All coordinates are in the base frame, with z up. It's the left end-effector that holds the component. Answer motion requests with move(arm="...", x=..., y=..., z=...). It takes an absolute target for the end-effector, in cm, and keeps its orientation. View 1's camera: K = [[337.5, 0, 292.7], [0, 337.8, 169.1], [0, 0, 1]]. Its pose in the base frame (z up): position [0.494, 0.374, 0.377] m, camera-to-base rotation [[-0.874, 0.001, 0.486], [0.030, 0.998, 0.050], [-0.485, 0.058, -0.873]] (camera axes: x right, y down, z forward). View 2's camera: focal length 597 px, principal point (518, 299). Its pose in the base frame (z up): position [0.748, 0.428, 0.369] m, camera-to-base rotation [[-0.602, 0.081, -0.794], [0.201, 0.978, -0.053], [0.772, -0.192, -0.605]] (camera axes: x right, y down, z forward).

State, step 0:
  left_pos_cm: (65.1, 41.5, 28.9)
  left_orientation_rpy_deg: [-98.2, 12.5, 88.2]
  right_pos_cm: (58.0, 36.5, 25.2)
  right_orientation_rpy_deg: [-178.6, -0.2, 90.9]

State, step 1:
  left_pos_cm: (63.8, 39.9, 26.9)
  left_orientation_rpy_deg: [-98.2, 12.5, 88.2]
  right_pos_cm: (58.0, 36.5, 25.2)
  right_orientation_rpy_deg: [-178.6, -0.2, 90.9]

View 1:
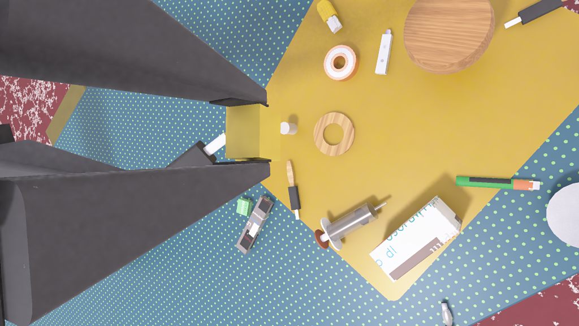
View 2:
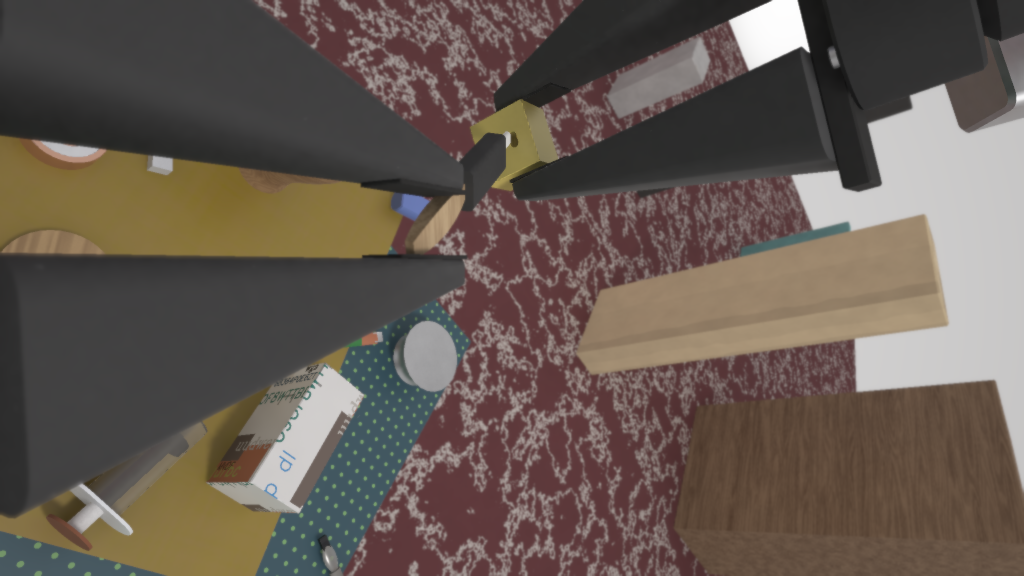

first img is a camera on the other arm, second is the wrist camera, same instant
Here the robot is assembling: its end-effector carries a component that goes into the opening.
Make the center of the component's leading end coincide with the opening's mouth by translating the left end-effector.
move(arm="left", x=63.4, y=39.9, z=26.9)
